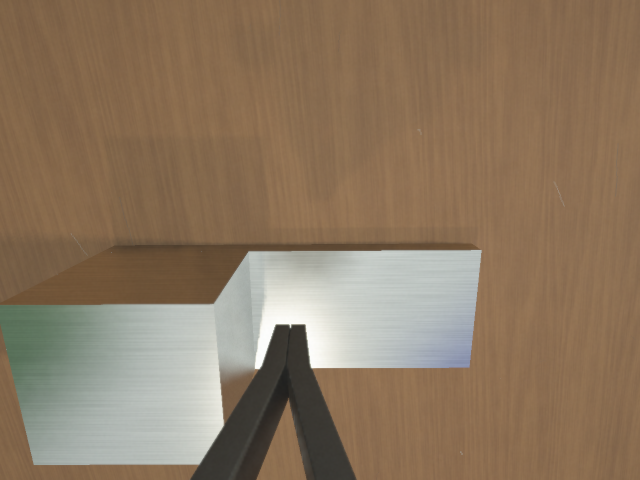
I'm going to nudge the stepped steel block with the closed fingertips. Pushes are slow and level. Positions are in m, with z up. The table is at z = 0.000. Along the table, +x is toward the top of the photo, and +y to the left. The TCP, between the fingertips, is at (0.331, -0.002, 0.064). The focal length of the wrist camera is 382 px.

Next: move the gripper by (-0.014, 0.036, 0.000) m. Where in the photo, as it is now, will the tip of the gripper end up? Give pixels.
(182, 379)

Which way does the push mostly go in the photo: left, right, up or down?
left

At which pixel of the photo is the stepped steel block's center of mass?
(209, 329)

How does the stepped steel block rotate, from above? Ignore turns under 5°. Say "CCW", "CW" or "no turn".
no turn
